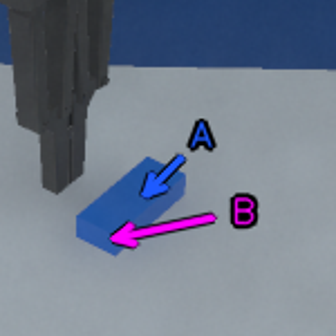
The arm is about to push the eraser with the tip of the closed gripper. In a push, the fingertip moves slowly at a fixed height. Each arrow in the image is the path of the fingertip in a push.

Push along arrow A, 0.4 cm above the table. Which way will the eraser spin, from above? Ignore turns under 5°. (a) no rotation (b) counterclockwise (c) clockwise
a
